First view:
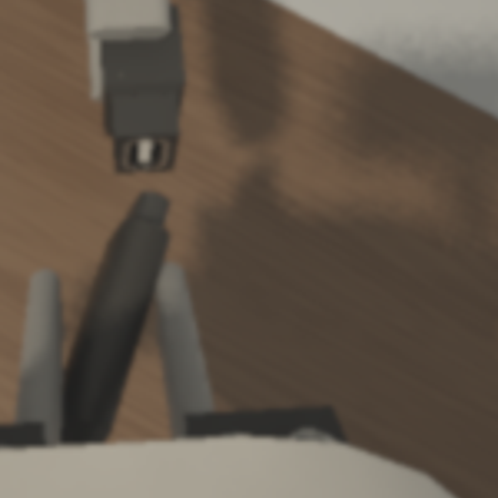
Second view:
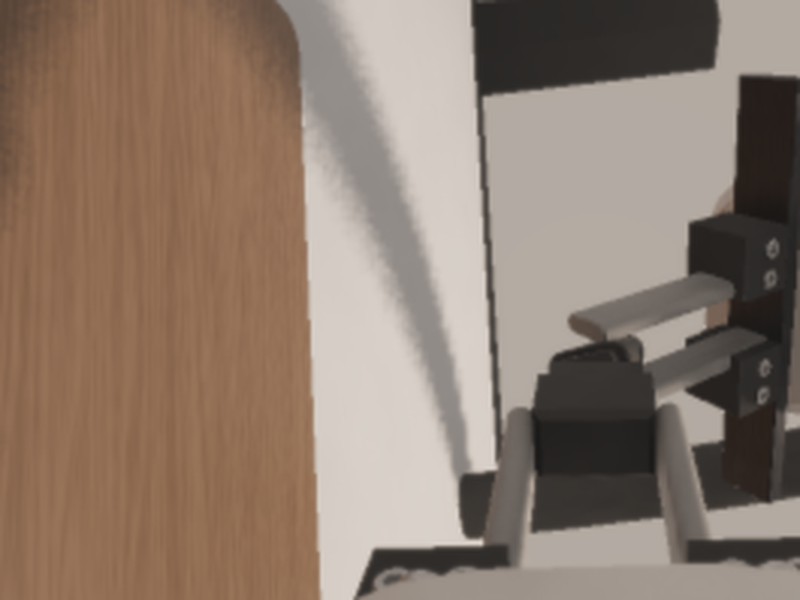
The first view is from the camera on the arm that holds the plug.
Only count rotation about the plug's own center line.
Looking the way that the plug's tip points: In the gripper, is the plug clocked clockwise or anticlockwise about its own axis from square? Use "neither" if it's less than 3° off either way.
Clockwise

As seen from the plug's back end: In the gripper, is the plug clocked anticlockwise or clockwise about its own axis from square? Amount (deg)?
Clockwise, 14°
